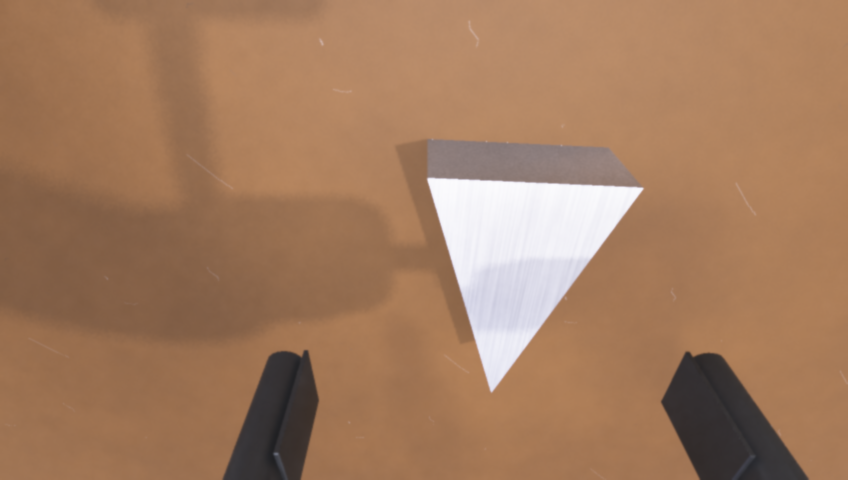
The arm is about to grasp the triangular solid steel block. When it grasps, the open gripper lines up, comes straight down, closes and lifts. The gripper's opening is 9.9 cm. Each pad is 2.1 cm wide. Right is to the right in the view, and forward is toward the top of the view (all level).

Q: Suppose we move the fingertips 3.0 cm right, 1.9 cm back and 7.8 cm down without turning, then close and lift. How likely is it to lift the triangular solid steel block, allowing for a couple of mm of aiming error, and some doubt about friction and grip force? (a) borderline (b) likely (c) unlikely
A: a
